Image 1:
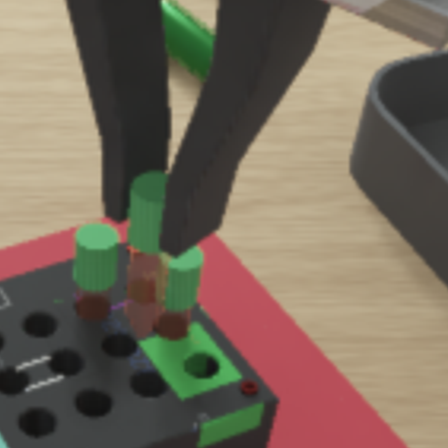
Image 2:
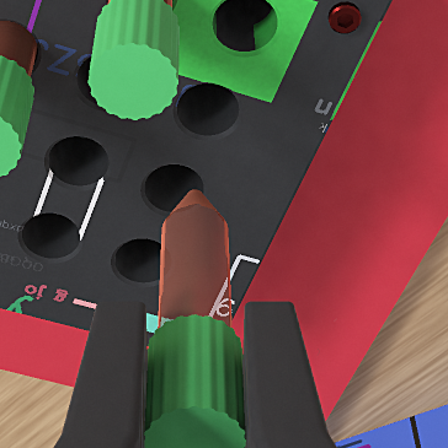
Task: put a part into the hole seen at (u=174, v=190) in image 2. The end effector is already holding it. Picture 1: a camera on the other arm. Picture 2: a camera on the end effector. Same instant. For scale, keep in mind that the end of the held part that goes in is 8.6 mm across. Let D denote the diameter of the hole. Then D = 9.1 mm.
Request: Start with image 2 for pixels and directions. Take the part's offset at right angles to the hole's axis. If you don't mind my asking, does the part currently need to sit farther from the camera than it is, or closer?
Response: farther
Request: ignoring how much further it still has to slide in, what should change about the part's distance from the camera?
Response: make it farther
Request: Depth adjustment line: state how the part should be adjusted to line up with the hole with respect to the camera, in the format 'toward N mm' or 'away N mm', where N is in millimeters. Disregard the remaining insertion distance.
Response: away 11.8 mm
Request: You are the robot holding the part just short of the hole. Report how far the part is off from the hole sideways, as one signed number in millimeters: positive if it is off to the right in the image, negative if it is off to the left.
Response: +3.0 mm
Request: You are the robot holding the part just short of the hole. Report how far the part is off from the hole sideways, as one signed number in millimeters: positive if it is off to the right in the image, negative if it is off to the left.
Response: +3.0 mm
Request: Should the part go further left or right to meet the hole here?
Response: left
